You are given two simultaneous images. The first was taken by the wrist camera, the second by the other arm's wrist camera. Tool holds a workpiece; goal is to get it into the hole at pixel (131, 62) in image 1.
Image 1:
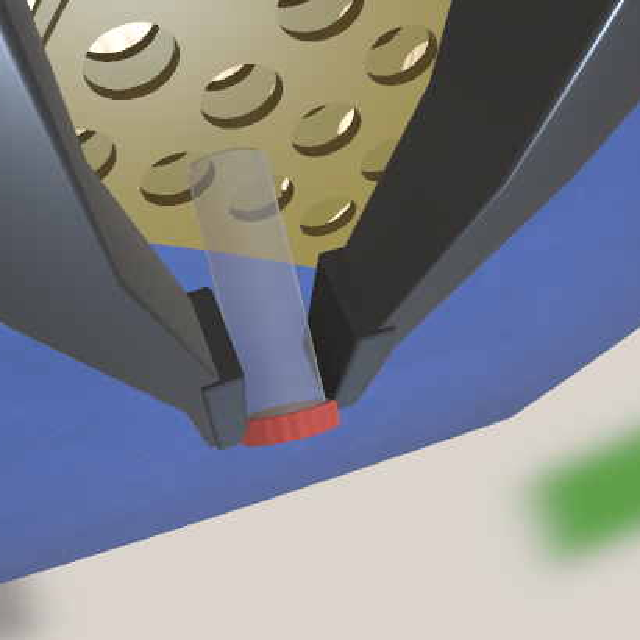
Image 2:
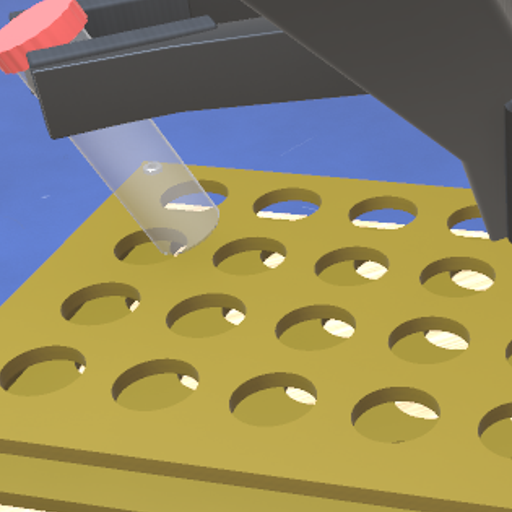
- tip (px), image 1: (225, 161)
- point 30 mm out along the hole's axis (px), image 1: (172, 157)
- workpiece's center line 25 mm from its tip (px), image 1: (250, 262)
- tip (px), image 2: (191, 232)
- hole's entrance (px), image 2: (287, 204)
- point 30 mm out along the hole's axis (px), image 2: (274, 105)
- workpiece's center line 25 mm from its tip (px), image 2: (134, 158)
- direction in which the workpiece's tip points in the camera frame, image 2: [0.42, 0.69, 0.59]
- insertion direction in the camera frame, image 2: [0.02, 0.83, 0.56]
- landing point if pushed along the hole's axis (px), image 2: (195, 255)
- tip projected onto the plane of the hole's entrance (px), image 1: (215, 143)
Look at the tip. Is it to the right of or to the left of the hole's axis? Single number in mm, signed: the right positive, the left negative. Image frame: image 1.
8.8
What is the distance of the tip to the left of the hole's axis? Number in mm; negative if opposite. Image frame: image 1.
-8.8
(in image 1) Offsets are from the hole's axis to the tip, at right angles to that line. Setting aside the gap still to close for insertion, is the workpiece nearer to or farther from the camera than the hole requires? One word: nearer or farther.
farther
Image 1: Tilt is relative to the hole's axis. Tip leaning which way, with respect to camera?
Toward the camera.
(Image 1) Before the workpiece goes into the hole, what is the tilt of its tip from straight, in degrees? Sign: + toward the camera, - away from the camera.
+22°
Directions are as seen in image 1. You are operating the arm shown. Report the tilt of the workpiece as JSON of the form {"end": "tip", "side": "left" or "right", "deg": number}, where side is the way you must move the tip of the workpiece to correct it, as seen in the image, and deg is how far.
{"end": "tip", "side": "left", "deg": 9}
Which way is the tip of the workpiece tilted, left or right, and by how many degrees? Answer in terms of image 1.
Right, 9 degrees
